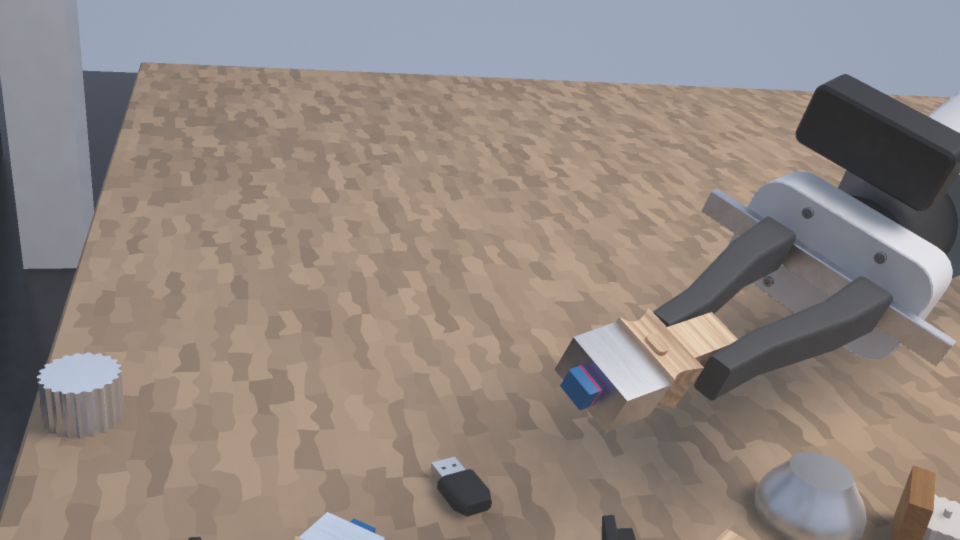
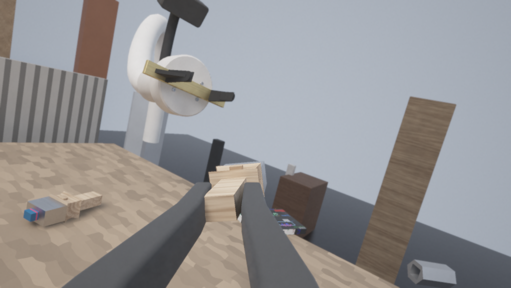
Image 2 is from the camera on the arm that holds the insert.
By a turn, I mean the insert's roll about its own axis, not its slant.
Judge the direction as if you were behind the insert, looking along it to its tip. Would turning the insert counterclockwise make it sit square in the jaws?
no

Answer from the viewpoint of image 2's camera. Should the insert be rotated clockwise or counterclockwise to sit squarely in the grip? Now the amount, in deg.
clockwise, 6 degrees
